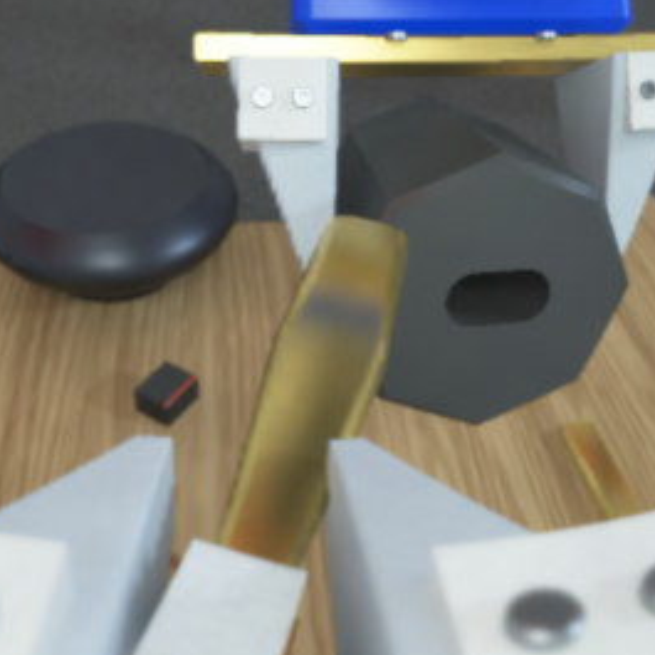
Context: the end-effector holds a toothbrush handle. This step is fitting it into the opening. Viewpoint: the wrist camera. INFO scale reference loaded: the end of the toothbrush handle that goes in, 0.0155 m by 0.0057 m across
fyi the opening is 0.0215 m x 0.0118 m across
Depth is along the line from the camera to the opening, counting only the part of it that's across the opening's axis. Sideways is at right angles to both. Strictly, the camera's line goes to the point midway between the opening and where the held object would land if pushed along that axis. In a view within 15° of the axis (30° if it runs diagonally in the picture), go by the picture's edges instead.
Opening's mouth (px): [498, 298]
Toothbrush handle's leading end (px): [369, 228]
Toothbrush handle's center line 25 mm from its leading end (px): [349, 291]
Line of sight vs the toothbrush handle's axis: 24.5°
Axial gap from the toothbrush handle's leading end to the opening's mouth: 1.3 mm
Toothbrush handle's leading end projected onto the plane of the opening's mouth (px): [368, 226]
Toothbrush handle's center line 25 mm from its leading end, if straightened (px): [391, 280]
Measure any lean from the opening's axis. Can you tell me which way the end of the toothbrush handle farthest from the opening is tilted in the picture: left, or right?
Left
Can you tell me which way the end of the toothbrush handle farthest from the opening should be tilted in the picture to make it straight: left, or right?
Right
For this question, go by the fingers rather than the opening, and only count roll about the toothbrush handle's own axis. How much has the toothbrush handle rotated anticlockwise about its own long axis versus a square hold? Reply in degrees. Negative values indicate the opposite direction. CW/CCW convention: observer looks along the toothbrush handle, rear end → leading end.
-9.8
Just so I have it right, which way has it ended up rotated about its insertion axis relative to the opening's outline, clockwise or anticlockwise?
Clockwise
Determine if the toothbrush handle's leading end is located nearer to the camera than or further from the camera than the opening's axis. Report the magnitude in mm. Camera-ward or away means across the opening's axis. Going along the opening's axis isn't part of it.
Nearer, 27.7 mm
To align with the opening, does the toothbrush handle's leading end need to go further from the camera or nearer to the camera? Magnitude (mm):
Further, 27.7 mm
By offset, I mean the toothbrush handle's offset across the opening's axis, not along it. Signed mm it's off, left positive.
14.1 mm
